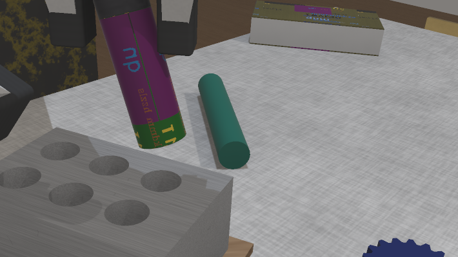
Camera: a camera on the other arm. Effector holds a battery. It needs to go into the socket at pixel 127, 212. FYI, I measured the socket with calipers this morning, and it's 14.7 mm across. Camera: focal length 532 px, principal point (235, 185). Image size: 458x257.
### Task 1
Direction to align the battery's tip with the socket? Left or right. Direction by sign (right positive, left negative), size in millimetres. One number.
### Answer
-11.6

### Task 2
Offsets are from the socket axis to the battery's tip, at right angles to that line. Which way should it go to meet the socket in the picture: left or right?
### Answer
Left

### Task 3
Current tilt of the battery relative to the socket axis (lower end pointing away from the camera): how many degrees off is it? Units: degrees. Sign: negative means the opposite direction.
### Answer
-13

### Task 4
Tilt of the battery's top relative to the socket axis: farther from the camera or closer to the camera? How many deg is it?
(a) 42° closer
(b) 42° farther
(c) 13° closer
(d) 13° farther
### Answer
d

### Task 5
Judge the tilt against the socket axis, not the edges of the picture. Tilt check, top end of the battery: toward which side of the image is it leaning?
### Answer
Left

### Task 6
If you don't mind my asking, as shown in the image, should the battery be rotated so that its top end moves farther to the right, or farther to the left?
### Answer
Its top end should move 15° farther to the right.

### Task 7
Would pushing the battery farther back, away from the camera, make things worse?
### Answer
No

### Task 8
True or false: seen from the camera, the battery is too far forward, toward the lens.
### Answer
True

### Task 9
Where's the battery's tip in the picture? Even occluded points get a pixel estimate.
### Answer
(162, 140)

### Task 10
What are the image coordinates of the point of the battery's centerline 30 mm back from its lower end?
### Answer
(132, 37)

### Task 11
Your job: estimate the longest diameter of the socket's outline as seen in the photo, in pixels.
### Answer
46 px

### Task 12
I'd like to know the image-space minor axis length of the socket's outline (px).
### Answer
26 px

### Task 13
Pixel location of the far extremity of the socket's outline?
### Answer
(127, 199)

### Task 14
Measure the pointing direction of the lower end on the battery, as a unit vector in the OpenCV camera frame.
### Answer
[0.23, 0.90, 0.37]

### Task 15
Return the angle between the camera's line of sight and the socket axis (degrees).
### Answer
54°

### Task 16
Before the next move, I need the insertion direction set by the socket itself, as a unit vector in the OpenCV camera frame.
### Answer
[-0.07, 0.84, 0.54]

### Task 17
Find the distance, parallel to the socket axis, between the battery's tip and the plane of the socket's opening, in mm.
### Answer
29.5 mm

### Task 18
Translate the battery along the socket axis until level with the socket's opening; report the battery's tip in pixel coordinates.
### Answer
(163, 221)

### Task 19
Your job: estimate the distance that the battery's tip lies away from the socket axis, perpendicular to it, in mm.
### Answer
13.1 mm
